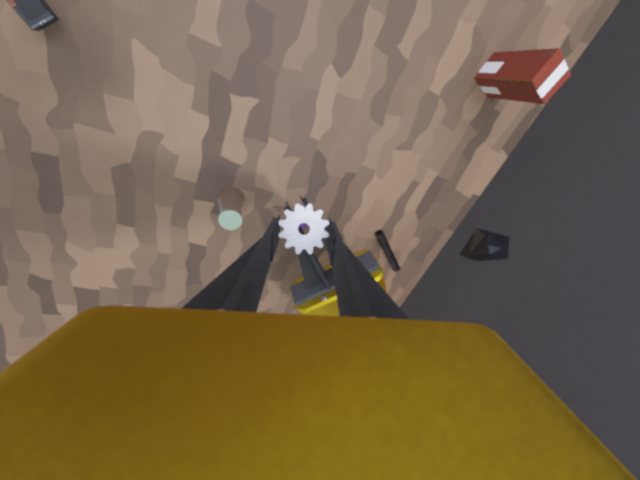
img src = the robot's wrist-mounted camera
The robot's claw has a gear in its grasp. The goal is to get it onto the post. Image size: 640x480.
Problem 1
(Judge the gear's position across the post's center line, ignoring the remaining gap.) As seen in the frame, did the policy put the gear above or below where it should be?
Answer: Below

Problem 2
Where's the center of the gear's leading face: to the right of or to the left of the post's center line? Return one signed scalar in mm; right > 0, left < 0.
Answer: 2.2

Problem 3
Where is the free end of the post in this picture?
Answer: (300, 209)

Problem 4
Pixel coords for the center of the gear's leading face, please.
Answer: (303, 230)

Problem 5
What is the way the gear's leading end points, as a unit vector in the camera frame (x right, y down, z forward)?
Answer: [-0.06, 0.01, 1.00]

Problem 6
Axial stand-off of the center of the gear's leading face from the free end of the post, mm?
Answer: Hard to tell when looking along the axis: about 0 to 11 mm. A side view would settle it.

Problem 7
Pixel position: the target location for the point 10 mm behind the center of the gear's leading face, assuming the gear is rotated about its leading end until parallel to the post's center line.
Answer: (303, 229)

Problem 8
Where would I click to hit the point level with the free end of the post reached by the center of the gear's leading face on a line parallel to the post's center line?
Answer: (303, 230)
